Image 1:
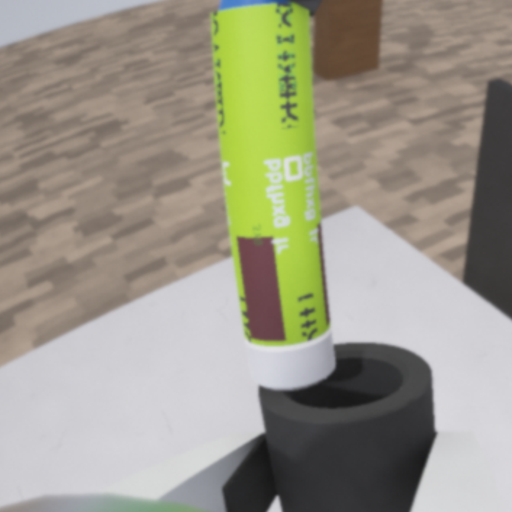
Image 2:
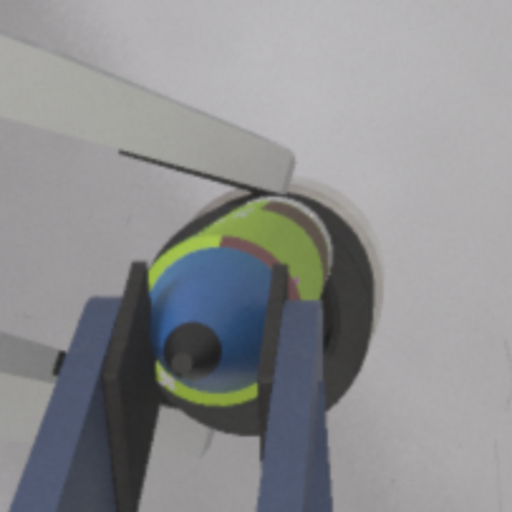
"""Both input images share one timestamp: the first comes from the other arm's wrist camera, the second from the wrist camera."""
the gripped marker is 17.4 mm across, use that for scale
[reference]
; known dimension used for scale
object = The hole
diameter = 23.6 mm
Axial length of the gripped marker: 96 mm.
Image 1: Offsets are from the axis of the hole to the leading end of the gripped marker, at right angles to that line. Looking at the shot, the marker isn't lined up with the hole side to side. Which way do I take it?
Right
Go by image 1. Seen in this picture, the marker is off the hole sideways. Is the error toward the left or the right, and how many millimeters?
Toward the left, 10 mm
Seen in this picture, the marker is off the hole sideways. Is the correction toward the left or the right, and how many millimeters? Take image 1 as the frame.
Toward the right, 10 mm
